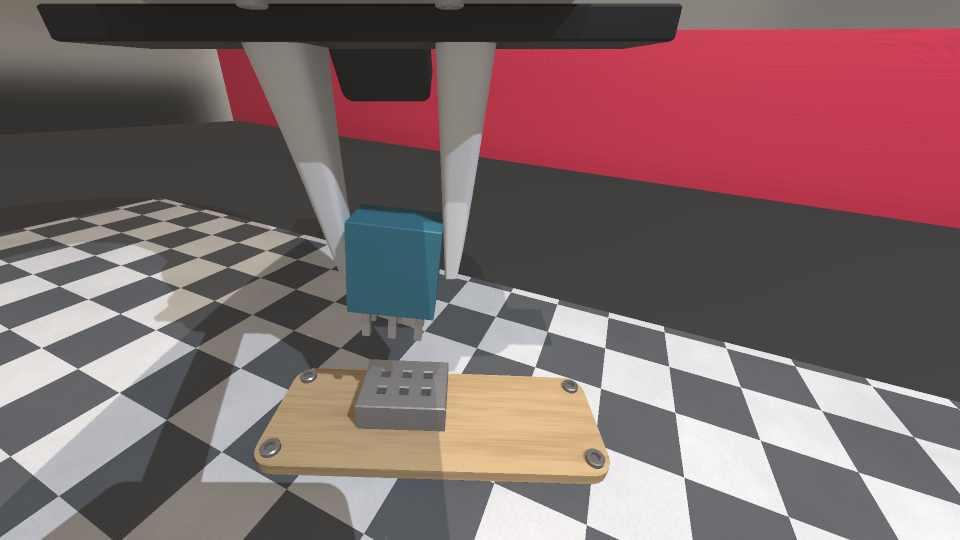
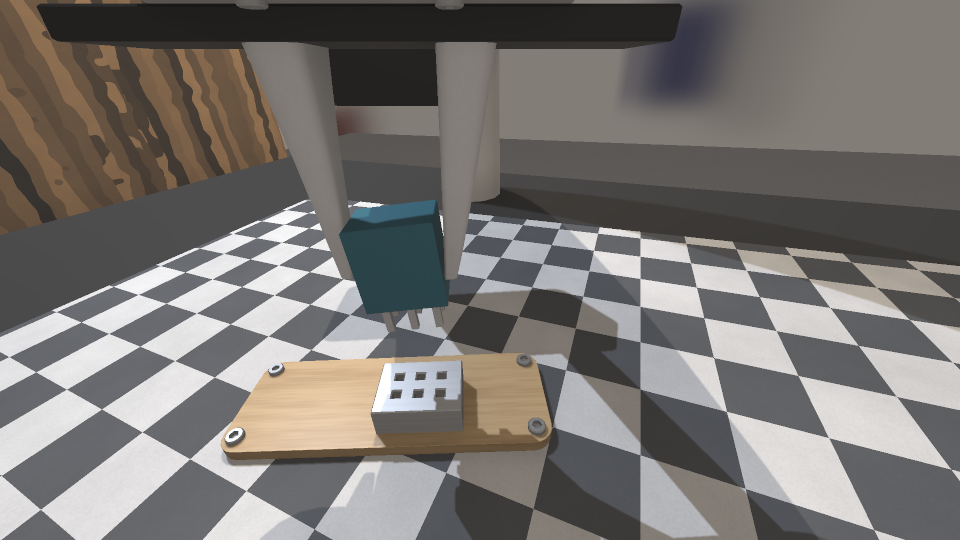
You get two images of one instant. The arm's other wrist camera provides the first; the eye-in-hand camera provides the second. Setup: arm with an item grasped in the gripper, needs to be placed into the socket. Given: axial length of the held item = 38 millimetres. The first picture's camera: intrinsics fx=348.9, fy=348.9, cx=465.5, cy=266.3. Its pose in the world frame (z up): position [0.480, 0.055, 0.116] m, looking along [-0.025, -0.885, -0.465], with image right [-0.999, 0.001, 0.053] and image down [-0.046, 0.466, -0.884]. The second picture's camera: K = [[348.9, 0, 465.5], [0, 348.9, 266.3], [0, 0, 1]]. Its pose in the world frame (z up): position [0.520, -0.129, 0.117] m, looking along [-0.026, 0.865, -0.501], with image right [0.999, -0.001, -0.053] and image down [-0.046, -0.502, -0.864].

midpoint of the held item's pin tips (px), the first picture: [394, 328]
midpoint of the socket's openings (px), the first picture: [405, 382]
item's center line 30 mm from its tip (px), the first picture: [398, 243]
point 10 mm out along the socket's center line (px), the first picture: [404, 361]
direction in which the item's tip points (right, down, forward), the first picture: [-0.12, 0.89, 0.44]
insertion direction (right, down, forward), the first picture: [-0.05, 0.88, 0.47]
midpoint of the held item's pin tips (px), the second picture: [417, 318]
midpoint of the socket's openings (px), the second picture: [419, 384]
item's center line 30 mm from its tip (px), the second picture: [397, 240]
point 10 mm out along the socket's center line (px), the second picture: [416, 364]
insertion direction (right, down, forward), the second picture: [0.05, 0.86, 0.50]
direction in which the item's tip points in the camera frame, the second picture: [0.12, 0.84, 0.52]
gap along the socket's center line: 27.6 mm
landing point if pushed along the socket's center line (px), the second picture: [426, 376]
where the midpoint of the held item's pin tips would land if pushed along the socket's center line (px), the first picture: [397, 389]
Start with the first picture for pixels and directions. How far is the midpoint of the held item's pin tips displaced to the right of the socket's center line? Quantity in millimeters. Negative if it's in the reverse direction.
-2.8
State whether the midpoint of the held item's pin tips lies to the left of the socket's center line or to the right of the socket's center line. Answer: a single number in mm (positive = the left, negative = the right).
2.8
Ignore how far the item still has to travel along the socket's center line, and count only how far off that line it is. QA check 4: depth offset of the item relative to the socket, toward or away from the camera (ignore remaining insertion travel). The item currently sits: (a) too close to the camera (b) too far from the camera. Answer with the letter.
a
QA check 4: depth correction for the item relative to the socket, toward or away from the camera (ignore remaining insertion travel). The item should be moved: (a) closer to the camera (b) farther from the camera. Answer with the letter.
b
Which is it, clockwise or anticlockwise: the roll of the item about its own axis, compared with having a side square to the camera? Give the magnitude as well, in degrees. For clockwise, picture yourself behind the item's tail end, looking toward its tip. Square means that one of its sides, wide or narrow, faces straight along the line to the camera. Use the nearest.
clockwise, 9 degrees
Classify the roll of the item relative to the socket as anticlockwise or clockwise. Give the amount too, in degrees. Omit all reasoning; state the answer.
0 degrees
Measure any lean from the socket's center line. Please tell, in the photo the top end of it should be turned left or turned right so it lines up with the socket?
left
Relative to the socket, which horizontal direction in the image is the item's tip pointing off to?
Left
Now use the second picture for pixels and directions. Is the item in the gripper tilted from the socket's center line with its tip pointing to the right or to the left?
right
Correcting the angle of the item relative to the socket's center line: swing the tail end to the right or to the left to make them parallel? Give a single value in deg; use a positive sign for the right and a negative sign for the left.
4
